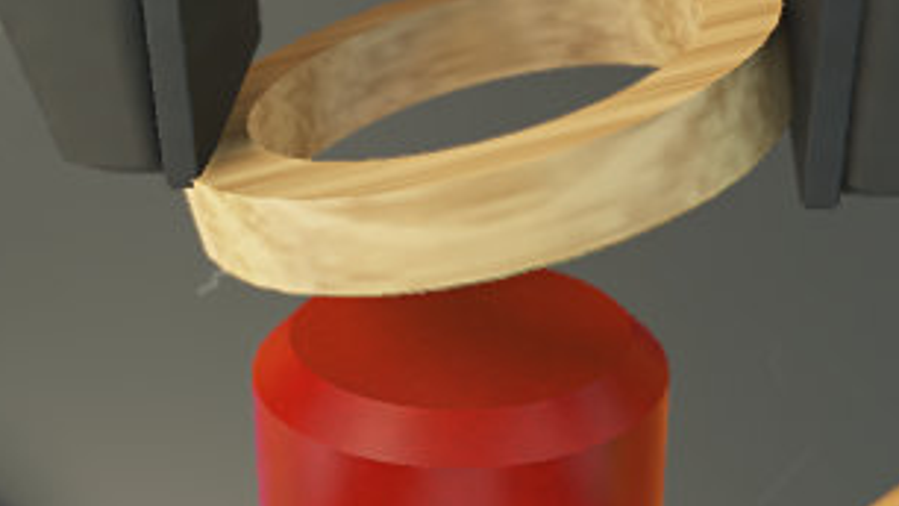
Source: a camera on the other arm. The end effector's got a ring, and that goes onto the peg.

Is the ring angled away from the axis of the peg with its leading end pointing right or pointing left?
right
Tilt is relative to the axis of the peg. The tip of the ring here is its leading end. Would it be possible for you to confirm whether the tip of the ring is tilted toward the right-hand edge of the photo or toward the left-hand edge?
It is tilted toward the right-hand edge.
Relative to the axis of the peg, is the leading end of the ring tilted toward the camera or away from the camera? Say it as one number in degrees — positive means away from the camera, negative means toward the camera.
1
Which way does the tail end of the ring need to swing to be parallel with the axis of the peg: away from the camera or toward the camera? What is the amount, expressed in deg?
away, 1°
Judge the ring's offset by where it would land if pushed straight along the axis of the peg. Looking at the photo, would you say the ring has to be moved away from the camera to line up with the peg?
Yes
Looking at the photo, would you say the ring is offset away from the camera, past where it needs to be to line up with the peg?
No
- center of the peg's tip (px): [461, 327]
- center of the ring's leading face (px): [496, 152]
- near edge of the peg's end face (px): [459, 410]
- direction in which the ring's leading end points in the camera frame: [0.24, 0.88, 0.40]
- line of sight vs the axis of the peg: 64°
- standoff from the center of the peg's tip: 10.5 mm
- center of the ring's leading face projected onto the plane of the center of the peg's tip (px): [494, 343]
